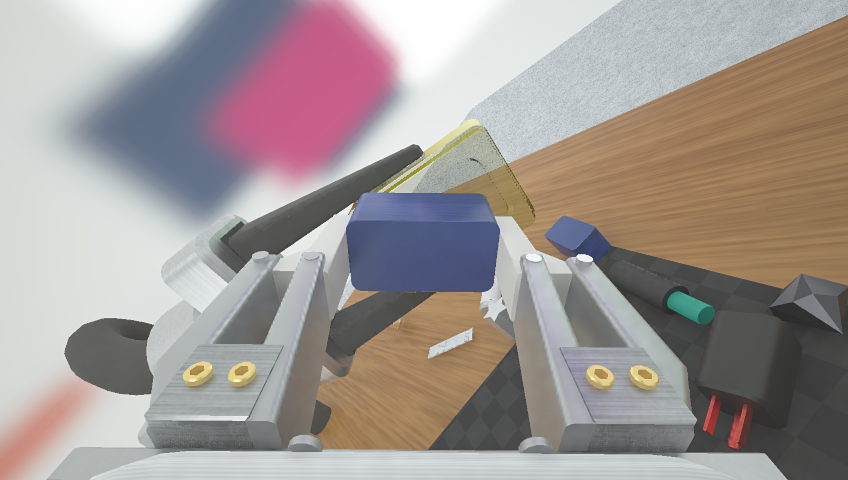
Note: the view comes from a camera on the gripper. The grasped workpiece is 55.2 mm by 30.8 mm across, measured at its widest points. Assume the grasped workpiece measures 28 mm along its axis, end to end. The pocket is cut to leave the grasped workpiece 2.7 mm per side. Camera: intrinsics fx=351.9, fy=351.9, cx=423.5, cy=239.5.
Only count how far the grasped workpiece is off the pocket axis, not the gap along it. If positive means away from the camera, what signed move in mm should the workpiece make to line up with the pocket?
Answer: +5 mm

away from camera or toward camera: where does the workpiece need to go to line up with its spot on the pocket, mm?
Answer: away from camera, 5 mm

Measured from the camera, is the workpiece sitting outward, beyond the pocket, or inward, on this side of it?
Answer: Inward

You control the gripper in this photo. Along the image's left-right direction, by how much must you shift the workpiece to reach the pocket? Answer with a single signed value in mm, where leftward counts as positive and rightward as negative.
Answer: -8 mm

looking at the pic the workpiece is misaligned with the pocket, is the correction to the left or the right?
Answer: to the right

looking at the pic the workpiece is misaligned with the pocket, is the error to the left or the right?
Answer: to the left

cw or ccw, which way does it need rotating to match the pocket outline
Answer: ccw
